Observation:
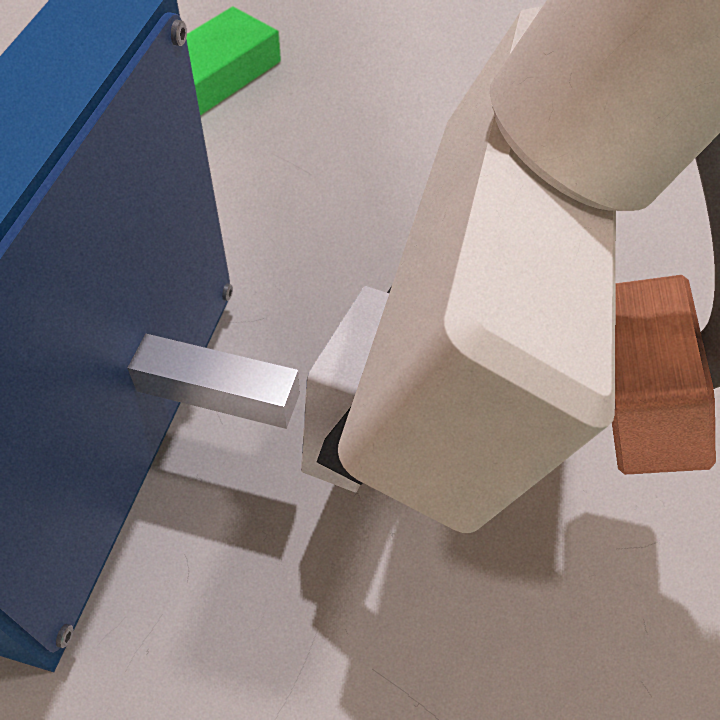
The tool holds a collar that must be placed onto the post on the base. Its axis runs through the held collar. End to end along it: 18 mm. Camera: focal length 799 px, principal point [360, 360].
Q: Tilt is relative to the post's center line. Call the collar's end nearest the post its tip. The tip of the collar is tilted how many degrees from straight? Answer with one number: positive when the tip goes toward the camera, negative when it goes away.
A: -4°

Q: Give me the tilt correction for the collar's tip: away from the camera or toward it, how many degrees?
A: Toward the camera, 4°

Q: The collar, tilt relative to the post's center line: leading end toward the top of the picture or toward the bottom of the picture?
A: Up

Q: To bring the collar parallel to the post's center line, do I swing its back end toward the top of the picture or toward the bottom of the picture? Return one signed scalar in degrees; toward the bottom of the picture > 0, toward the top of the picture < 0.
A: -6

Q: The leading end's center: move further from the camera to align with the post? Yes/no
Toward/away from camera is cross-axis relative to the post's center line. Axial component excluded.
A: No

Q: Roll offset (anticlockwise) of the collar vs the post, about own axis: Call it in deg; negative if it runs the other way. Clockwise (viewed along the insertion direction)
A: -12

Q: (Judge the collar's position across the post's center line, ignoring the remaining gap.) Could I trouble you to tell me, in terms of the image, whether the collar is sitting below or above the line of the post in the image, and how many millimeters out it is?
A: Above, 8.9 mm

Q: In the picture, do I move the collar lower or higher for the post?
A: Move it lower in the picture.

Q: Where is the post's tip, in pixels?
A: [292, 399]

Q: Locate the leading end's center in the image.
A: [333, 378]

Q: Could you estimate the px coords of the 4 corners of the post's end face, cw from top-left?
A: [297, 370], [299, 393], [286, 429], [284, 406]

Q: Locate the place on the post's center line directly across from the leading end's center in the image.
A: [324, 407]

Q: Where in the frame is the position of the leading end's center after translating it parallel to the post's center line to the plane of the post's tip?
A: [301, 371]
